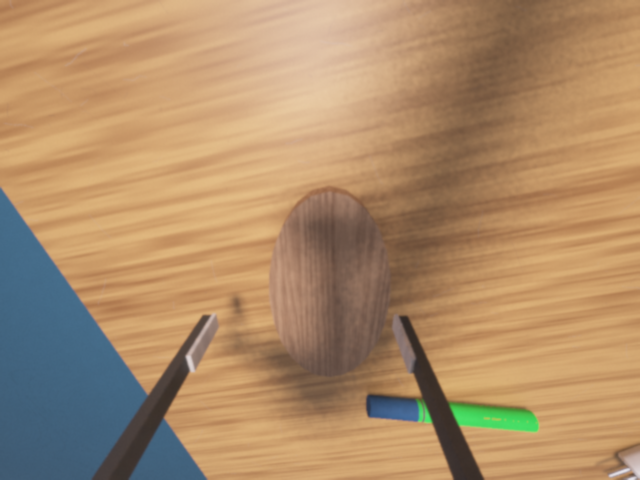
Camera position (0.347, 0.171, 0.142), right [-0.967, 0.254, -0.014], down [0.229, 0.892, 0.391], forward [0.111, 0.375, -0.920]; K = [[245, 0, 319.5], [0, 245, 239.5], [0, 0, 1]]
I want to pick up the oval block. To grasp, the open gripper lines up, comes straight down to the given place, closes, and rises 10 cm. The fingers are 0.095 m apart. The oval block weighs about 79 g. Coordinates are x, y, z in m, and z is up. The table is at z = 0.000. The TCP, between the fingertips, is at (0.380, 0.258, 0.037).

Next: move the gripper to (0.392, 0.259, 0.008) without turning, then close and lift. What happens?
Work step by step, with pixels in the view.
Open fingertips: (219, 293) and (363, 294)
Their height above the table: 0.008 m
Way in: a finger hits the oval block at (365, 307).
Answer: A finger hits the oval block on the way in.
